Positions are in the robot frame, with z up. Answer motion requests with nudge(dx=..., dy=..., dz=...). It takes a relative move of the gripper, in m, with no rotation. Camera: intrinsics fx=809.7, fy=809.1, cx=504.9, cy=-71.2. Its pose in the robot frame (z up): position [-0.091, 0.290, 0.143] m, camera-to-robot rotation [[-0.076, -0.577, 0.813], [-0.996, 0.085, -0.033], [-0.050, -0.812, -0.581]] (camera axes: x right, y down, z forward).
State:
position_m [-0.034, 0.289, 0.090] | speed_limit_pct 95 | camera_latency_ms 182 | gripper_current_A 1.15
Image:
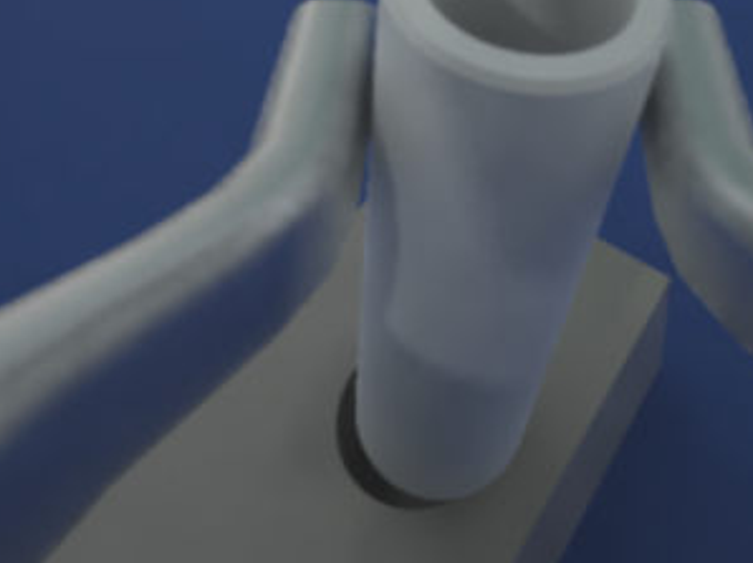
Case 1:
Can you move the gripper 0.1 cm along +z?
nudge(dx=0.000, dy=0.000, dz=0.001)
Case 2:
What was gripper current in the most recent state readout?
1.15 A
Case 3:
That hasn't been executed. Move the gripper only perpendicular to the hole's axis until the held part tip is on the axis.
nudge(dx=0.000, dy=0.003, dz=0.000)
